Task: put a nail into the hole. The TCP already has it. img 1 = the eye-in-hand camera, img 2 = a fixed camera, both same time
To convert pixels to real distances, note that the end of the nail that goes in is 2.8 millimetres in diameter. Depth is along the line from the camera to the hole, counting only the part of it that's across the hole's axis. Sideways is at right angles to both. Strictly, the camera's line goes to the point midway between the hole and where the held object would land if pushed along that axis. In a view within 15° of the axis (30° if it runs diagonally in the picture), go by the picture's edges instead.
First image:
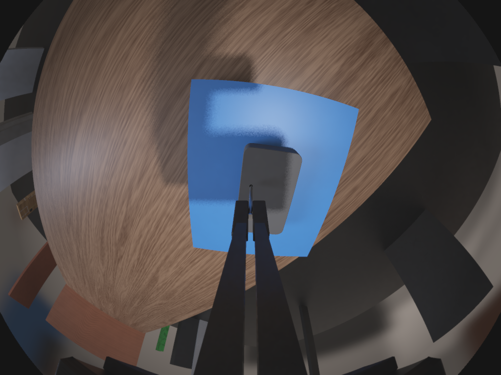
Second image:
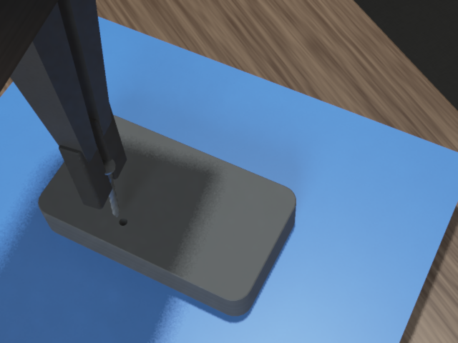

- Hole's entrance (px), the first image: (251, 186)
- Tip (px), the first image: (251, 185)
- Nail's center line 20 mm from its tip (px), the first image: (250, 198)
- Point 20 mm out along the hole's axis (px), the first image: (251, 197)
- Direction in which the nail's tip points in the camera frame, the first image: [0.02, -0.55, 0.84]
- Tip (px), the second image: (117, 216)
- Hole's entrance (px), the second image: (123, 221)
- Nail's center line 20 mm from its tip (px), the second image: (112, 193)
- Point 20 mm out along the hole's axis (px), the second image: (113, 196)
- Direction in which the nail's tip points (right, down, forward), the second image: [-0.04, 0.46, 0.89]
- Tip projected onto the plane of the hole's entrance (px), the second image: (118, 219)
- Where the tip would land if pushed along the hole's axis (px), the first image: (251, 184)
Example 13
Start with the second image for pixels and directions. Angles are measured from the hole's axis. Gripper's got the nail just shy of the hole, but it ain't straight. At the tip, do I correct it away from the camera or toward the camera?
Toward
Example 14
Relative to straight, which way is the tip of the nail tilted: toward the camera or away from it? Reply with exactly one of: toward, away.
away
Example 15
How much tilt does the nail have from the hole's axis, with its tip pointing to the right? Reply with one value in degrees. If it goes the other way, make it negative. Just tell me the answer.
-3
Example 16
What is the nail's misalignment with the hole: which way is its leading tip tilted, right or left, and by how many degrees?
Left, 3 degrees
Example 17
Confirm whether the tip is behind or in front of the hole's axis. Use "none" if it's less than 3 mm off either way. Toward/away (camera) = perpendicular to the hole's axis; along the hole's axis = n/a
none
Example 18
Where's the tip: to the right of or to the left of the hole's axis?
Left
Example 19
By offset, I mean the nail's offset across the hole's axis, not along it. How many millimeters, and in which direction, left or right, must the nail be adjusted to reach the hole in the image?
1.4 mm, right
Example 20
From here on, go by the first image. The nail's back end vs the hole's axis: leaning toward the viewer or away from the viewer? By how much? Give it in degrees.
6° away
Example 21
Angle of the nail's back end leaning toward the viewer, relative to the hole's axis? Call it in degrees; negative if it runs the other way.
-6
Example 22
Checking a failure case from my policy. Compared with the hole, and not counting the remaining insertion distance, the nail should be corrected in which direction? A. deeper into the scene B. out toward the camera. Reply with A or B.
A
